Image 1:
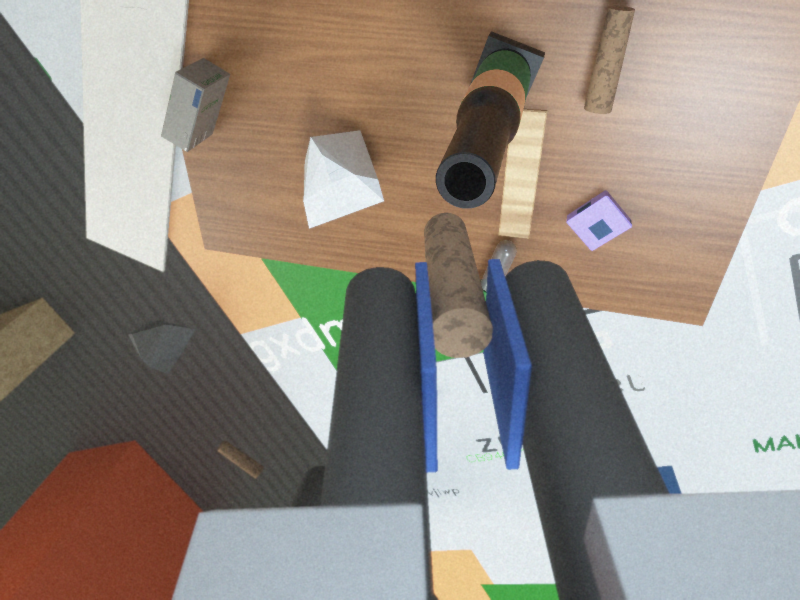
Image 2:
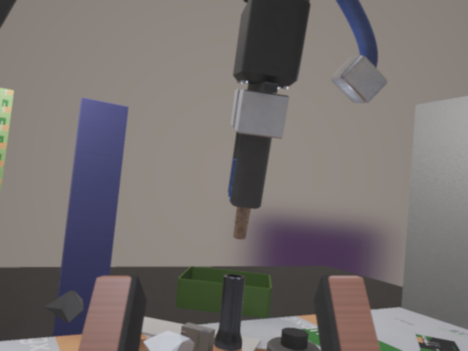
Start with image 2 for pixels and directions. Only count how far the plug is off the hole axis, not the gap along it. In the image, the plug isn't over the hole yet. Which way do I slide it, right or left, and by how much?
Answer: Left, 1.0 mm

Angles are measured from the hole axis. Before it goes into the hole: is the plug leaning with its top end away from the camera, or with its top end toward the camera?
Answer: toward

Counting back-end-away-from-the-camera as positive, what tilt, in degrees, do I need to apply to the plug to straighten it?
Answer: 15 degrees

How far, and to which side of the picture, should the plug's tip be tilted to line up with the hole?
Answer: 3° to the right
